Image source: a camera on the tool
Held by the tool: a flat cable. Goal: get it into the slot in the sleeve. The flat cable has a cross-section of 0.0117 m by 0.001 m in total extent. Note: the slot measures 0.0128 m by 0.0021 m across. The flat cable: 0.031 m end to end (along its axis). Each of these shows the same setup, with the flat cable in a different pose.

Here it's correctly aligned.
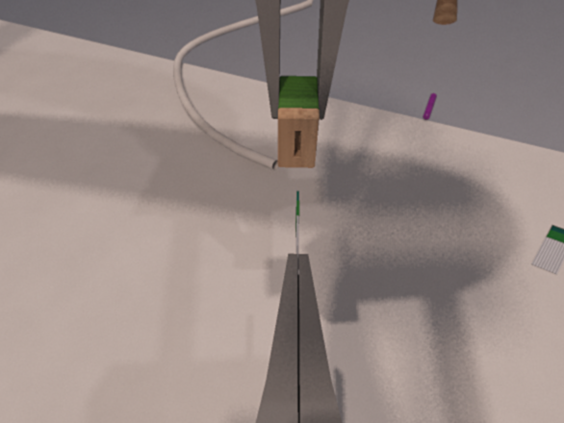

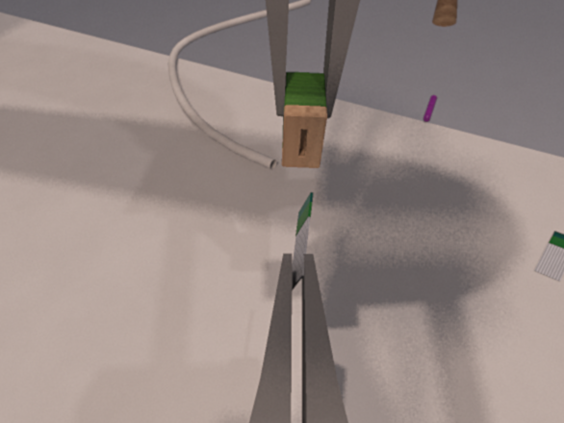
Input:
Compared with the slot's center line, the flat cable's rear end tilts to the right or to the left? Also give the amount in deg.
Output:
Left, 6°

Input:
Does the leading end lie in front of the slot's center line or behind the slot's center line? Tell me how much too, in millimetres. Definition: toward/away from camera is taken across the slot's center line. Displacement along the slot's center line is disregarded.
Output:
Behind, 4.8 mm

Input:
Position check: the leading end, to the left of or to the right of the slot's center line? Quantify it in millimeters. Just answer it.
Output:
Right, 0.7 mm

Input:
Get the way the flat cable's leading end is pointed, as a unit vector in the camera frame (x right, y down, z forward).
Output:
[0.12, -0.80, 0.59]
